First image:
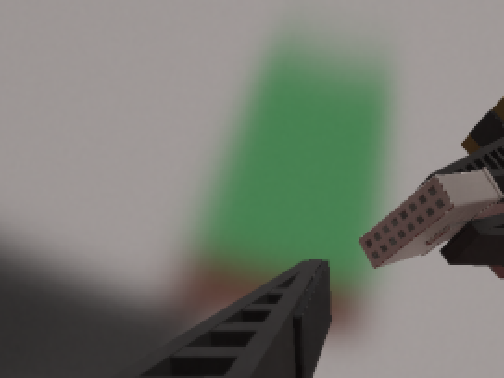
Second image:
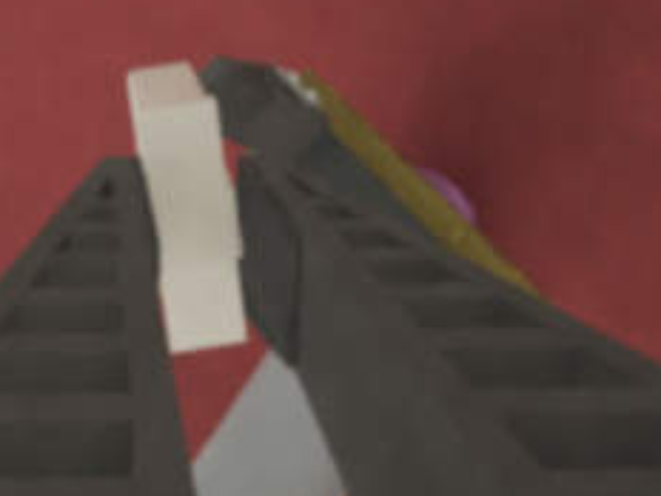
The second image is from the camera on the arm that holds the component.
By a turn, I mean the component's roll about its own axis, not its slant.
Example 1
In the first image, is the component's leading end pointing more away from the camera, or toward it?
toward
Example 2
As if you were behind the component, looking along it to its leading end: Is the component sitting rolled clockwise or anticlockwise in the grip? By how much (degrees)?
anticlockwise, 9°
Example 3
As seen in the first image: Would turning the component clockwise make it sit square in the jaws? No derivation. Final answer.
no
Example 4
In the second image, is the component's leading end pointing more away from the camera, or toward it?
away
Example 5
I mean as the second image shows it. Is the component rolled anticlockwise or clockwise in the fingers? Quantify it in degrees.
anticlockwise, 9°
